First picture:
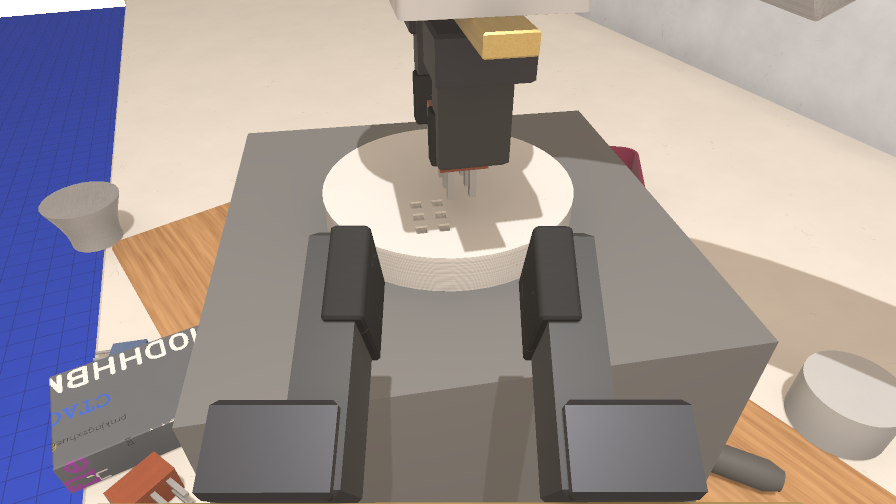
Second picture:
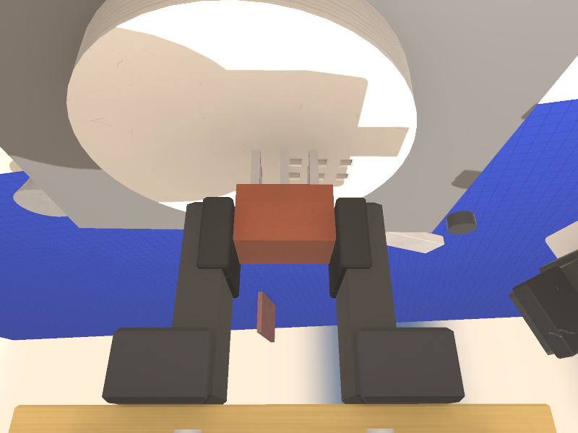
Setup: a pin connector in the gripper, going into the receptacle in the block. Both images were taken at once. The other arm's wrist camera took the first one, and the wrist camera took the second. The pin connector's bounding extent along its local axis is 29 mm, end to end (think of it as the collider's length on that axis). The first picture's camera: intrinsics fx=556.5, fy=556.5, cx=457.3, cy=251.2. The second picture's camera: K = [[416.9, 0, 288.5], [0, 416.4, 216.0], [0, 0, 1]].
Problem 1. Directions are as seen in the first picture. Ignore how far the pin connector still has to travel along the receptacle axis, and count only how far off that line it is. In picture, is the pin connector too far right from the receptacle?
Yes

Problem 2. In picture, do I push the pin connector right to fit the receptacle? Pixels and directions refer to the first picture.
No

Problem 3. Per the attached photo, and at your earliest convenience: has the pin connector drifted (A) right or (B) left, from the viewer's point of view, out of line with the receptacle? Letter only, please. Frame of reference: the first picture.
A

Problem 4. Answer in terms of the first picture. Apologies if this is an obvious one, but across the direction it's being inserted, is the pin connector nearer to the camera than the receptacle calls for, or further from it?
further

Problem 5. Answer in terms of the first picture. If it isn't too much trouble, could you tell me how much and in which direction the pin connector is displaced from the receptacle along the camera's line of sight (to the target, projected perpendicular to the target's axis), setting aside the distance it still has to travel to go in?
13.3 mm away from the camera

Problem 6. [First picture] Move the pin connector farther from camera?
No
